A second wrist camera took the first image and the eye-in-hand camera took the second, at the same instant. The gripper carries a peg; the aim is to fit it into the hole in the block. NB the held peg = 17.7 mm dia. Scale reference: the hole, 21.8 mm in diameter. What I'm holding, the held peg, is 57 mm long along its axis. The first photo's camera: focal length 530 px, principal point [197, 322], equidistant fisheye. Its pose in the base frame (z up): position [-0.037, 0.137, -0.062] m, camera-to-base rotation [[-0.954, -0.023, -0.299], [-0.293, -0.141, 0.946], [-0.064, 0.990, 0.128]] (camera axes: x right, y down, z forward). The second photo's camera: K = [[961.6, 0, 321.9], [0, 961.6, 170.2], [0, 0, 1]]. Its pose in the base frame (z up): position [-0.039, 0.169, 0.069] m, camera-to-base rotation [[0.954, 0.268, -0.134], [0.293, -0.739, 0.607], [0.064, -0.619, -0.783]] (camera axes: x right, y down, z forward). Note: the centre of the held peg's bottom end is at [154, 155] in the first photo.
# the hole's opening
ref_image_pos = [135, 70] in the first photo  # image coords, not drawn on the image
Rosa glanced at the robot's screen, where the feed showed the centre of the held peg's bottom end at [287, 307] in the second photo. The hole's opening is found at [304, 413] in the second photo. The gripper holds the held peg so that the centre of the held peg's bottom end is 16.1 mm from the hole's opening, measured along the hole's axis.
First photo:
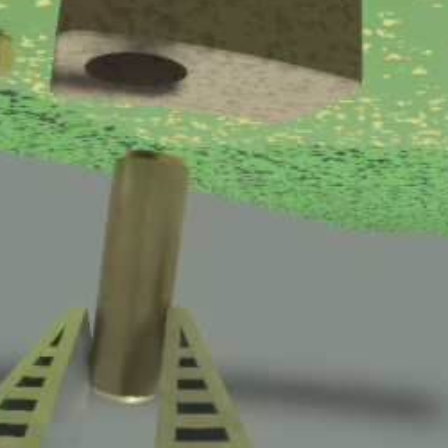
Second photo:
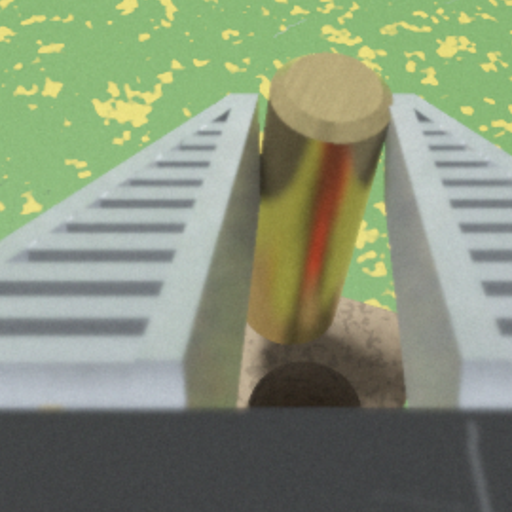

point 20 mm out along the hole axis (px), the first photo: [128, 161]
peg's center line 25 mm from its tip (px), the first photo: [139, 262]
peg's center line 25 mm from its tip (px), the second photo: [304, 224]
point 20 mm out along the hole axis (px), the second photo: [310, 364]
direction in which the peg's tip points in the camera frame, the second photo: [-0.14, 0.65, 0.75]
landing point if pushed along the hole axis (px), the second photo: [284, 349]
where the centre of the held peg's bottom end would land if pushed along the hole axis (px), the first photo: [159, 89]

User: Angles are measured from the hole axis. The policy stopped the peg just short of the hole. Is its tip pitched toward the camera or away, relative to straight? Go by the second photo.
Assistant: Its tip is pitched toward the camera.

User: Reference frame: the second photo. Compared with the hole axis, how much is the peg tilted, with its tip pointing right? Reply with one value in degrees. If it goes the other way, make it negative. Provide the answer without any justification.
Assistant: -4

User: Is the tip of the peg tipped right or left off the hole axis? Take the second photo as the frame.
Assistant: left

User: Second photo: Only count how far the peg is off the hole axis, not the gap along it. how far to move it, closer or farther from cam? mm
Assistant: closer, 12.9 mm
